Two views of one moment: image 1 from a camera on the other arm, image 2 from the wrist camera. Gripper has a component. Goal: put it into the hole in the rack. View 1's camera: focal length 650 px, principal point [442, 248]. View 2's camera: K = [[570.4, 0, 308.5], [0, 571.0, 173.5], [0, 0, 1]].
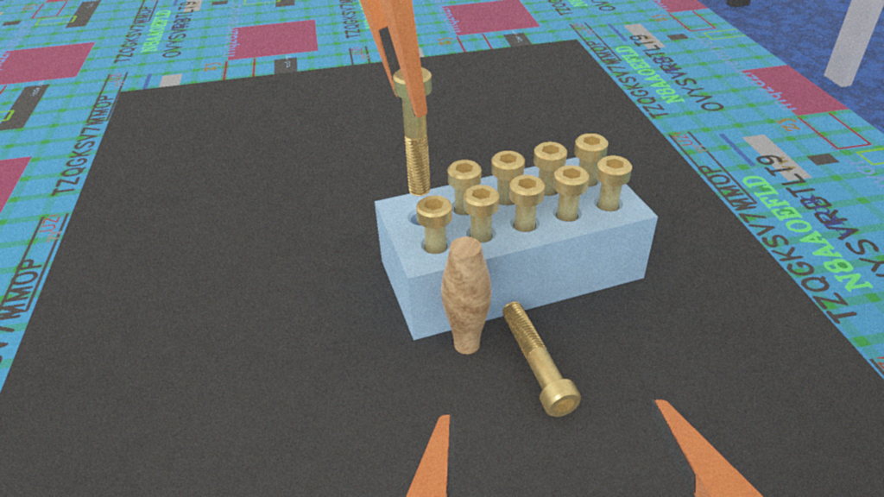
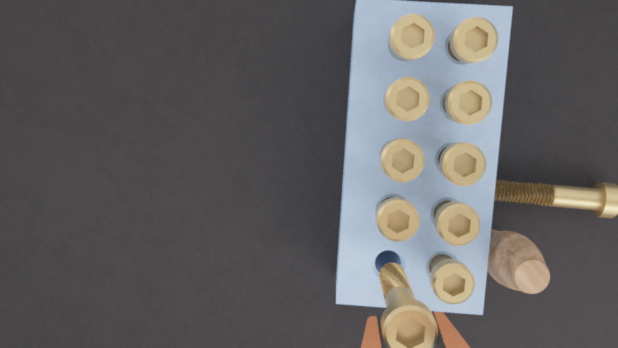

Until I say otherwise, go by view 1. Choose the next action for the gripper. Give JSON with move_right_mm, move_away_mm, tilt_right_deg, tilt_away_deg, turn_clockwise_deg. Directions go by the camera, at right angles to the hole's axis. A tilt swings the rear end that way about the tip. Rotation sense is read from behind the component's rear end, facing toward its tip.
{"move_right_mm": 0.1, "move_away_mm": 0.0, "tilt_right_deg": 0, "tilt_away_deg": 0, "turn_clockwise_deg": 0}
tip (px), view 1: [419, 190]
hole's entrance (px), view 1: [421, 216]
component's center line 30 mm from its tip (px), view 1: [415, 133]
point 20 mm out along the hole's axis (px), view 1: [419, 182]
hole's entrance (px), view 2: [388, 264]
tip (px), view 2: [391, 274]
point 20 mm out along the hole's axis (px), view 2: [392, 278]
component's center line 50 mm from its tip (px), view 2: [407, 323]
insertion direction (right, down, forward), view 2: [0.05, -0.11, 0.99]
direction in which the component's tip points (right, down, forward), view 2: [0.05, -0.11, 0.99]
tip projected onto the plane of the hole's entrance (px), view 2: [388, 264]
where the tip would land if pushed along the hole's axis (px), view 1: [421, 216]
